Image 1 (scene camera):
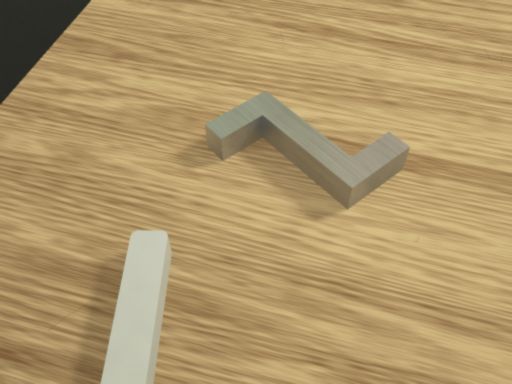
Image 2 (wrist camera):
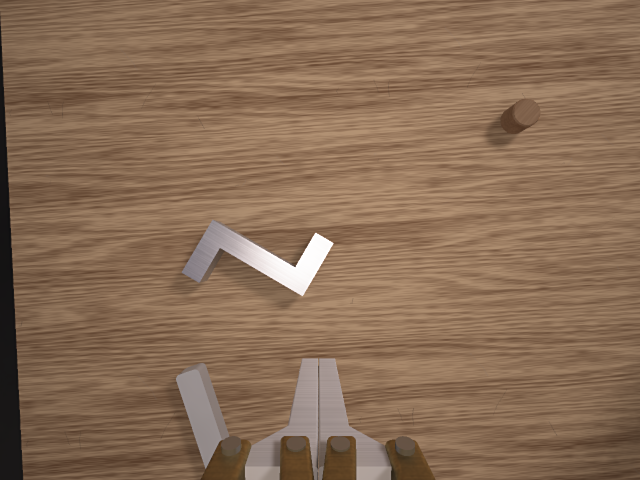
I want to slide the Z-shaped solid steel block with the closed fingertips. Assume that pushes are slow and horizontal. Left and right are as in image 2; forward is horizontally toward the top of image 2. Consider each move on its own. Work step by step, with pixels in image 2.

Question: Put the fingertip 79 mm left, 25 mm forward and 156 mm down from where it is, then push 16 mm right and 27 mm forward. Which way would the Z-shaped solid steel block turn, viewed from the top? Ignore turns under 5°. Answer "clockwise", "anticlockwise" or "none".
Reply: Center of mass: [259, 257]
Path: [222, 272] to [241, 239]
Looking along the push, its line passes 20 mm left of the center of mass.
Pushing on the left turns it clockwise.
Answer: clockwise

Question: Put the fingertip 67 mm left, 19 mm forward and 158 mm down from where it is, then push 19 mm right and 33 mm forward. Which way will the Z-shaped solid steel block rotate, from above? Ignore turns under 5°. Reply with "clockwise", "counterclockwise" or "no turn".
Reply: Center of mass: [259, 257]
Path: [237, 279] to [261, 238]
Looking along the push, its line passes 7 mm left of the center of mass.
Pushing on the left turns it clockwise.
Answer: clockwise

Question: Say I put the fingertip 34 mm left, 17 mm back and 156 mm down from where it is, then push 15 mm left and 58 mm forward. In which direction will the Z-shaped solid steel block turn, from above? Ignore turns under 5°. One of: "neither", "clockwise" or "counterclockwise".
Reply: Center of mass: [259, 257]
Path: [276, 324] to [258, 253]
Looking along the push, its line passes 1 mm right of the center of mass.
The fingertip meets that side 44° from head-on, so it slides along it, and the force ends up right of the center of mass.
That turns it counterclockwise.
Answer: counterclockwise

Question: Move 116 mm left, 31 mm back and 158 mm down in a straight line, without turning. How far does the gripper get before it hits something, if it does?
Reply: Path of the gripper's tip: [318, 369] to [177, 340]
Height above the table: 168 mm to 10 mm
Nothing is in the way.
Answer: All the way

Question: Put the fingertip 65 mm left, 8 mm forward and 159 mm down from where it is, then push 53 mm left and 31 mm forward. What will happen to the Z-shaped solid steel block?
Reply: Center of mass: [259, 257]
Path: [240, 292] to [176, 255]
Looking along the push, its line passes 33 mm left of the center of mass.
Pushing on the left turns it clockwise.
Answer: It slides, and turns clockwise by about 20° (seen from above).
